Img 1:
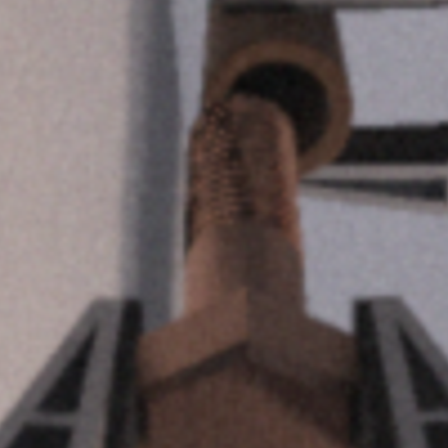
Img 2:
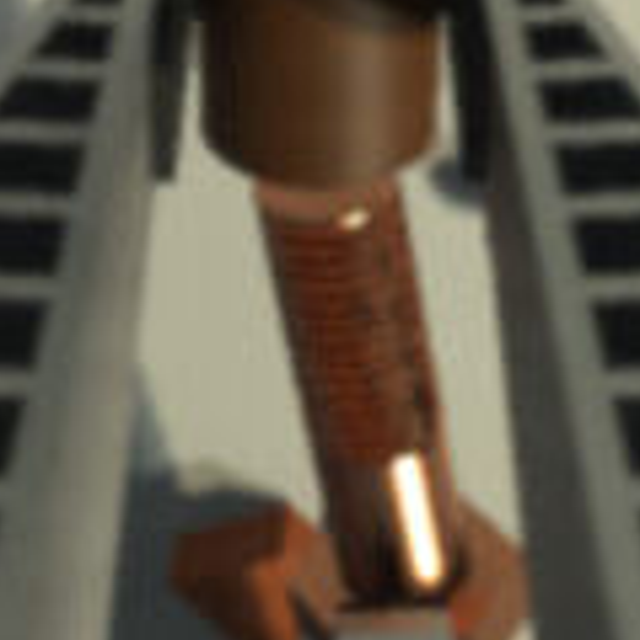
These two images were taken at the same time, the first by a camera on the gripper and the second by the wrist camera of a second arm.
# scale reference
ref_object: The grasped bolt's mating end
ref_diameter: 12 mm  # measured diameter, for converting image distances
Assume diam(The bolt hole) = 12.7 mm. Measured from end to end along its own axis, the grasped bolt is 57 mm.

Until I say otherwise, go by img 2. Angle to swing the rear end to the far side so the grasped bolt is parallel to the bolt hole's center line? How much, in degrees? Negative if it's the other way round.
1

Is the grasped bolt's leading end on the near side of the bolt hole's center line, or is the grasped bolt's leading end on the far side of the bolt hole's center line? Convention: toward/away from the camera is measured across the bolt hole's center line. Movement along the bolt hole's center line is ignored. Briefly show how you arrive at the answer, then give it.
Img 2: tip at (324, 179), bolt hole at (318, 126)
Img 1: tip at (240, 139), bolt hole at (276, 111)
Let g be the gap along the axis, d the offset away from img 2's camera, and s the offset to the right in img 2
s ≈ 0.5 mm
In img 2 it looks 4.4 mm out along the axis: 0.81 g - 0.58 d = 4.4
In img 1 it looks -4.2 mm across the axis (right is positive): -1.0 d - 0.05 s = -4.2
Solving: g = 8.4 mm, d = 4.2 mm
Answer: far side
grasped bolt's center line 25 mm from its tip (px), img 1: (243, 255)
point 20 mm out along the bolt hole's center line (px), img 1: (280, 170)
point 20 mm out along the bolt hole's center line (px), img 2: (318, 317)
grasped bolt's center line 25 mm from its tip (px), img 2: (369, 399)
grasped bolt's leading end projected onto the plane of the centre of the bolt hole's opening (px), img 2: (325, 95)
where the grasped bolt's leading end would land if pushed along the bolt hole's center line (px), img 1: (240, 115)
